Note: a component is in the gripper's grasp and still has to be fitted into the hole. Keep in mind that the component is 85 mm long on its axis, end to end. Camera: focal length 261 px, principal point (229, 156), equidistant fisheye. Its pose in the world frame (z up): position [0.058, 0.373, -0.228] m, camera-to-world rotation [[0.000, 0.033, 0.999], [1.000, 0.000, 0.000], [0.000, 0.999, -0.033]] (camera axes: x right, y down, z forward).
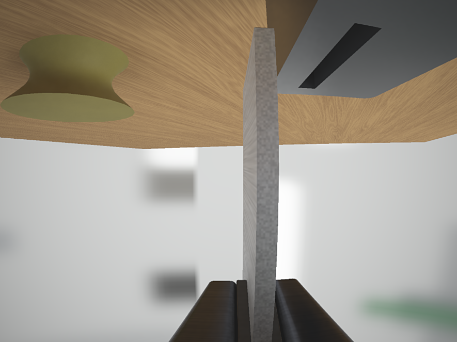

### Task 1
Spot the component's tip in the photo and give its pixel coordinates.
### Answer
(253, 68)
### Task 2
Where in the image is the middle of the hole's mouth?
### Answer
(329, 65)
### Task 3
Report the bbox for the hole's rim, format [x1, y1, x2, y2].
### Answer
[297, 23, 381, 88]
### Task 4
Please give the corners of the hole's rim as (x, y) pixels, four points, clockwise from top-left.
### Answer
(354, 23), (381, 28), (315, 88), (297, 87)
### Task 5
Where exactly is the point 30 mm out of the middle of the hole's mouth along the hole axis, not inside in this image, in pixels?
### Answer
(334, 192)
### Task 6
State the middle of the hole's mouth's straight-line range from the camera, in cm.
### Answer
6.5 cm
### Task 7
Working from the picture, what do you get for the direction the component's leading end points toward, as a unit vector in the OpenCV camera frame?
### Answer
[0.00, -1.00, 0.03]
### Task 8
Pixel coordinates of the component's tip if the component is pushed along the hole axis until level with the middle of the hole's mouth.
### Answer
(253, 62)
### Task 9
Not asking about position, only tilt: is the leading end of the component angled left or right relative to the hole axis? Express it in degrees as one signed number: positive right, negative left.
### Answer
0
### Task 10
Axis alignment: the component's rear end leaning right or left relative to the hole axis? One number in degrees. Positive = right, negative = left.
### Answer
0
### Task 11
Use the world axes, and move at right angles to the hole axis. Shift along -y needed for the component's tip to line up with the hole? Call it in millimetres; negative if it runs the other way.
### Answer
-18.2
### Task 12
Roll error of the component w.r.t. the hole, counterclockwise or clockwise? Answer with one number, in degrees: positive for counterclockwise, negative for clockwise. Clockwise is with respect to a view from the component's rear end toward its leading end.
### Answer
0
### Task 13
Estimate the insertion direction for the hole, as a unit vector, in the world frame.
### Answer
[0.00, 0.00, -1.00]
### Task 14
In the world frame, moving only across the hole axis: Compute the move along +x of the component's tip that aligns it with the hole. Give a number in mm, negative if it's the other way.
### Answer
-0.7
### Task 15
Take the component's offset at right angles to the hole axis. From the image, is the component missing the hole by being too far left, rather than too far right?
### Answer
Yes
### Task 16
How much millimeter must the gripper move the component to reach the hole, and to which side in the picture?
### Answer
17.8 mm to the right
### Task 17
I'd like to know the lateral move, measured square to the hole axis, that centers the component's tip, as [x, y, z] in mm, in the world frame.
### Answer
[-0.7, 18.2, 0.0]
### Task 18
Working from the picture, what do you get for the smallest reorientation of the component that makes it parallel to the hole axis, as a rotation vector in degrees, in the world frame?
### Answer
[0, 0, 0]
